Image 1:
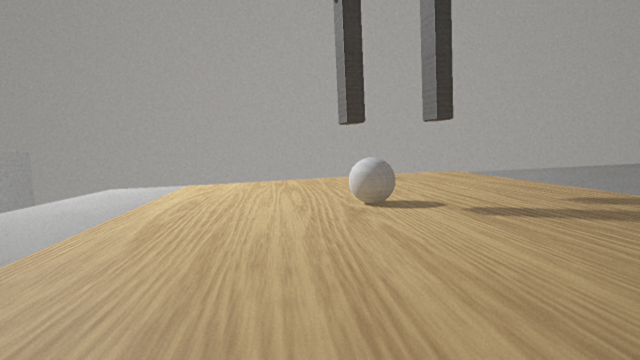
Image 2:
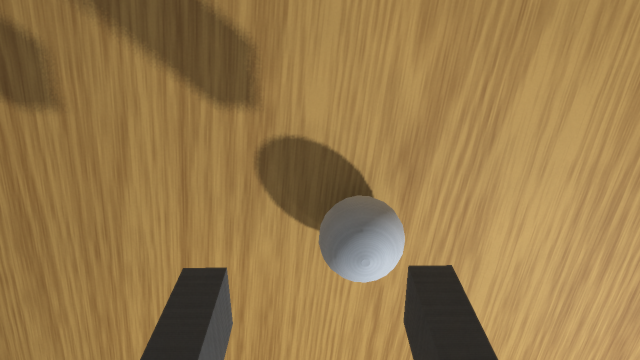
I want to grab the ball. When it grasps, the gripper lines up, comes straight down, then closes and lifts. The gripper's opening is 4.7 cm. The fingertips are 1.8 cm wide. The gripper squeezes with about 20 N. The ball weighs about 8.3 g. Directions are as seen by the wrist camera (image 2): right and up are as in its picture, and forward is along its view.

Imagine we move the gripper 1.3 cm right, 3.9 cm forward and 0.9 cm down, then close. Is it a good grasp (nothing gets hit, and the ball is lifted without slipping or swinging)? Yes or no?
No

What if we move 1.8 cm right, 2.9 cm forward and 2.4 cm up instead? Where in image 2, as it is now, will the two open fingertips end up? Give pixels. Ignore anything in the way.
(302, 198) and (443, 197)

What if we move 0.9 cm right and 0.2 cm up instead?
(264, 287) and (438, 285)
